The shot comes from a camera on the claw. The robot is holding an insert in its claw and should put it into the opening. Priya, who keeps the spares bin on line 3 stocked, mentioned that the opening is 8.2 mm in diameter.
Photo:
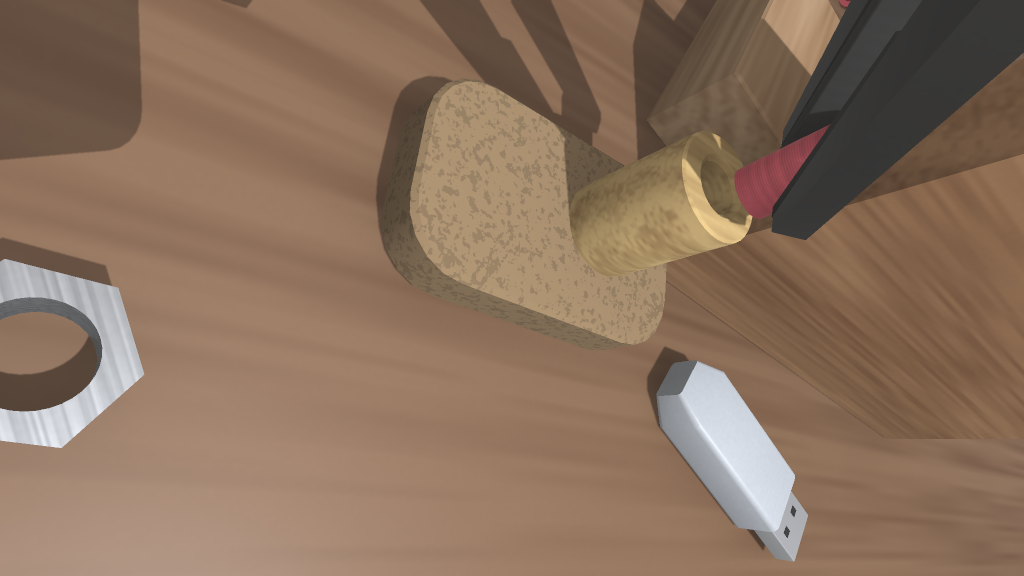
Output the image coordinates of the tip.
(749, 193)
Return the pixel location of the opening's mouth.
(721, 186)
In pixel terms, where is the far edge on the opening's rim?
(735, 181)
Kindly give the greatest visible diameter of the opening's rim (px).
56 px
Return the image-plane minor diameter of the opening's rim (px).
30 px
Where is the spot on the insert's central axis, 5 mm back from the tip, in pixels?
(782, 179)
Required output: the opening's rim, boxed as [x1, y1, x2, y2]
[704, 159, 737, 213]
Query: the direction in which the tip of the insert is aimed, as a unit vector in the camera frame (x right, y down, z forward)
[-0.63, 0.29, 0.72]
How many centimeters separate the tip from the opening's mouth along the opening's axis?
0.16 cm
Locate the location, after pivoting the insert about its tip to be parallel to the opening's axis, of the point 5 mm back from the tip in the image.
(782, 182)
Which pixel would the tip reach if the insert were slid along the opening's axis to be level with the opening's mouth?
(739, 197)
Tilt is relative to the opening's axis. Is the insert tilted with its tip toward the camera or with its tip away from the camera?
It's tilted 5° with its tip toward the camera.
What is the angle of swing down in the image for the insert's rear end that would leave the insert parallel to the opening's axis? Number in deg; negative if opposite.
5
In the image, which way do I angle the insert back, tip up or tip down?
Tip up
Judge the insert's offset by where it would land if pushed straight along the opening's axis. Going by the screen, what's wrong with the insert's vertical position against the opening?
It's low
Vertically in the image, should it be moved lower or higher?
Higher
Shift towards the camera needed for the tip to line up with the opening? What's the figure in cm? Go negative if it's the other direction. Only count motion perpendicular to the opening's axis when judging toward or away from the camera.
0.39
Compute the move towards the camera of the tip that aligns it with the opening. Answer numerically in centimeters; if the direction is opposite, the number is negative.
0.39
